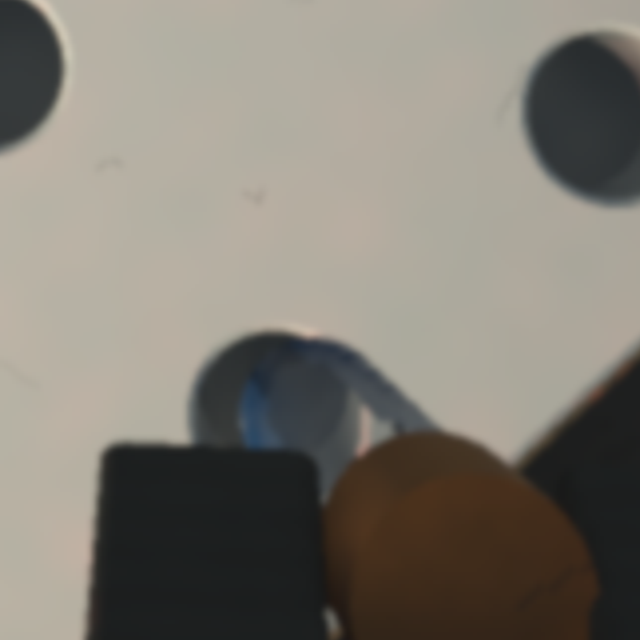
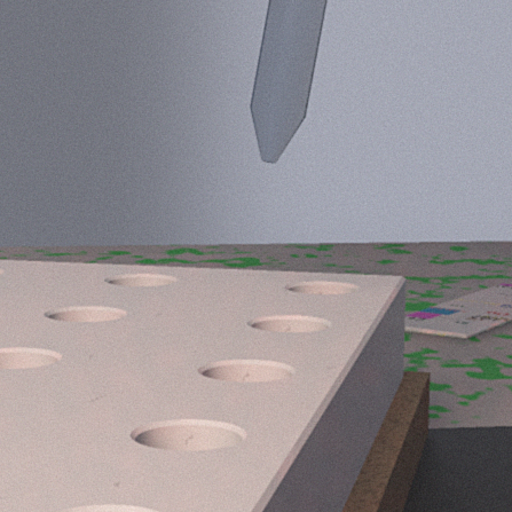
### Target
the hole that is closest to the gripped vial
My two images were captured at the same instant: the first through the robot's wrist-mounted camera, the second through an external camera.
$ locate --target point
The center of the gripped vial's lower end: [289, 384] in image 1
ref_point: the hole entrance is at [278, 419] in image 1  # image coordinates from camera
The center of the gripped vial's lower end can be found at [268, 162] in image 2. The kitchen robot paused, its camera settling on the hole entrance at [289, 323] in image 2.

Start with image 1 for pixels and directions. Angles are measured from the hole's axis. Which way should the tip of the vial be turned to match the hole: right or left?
Right
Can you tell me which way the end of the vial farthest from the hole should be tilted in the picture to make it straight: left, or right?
Left
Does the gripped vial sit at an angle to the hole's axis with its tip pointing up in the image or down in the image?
Up
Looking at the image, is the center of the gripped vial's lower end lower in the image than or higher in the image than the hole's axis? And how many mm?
6 mm higher
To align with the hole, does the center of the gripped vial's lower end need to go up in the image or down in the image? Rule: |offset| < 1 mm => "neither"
Down
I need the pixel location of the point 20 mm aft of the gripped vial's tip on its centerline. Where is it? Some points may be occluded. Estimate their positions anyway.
[369, 479]
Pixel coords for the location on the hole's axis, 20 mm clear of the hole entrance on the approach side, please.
[288, 474]
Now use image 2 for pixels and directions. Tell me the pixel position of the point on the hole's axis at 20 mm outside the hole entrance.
[291, 188]
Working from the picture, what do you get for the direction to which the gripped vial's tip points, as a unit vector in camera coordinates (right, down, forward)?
[-0.18, 0.97, 0.14]
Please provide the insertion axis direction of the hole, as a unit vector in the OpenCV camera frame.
[-0.01, 0.98, 0.17]
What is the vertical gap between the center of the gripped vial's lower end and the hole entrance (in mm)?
23
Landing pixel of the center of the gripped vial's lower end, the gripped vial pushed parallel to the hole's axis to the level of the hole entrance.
[267, 317]
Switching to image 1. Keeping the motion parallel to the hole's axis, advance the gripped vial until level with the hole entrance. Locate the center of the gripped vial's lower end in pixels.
[277, 335]
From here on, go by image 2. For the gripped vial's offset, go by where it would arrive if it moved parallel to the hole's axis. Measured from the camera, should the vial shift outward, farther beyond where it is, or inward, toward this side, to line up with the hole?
Inward
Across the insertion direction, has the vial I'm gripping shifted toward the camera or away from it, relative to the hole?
It has shifted away from the camera.
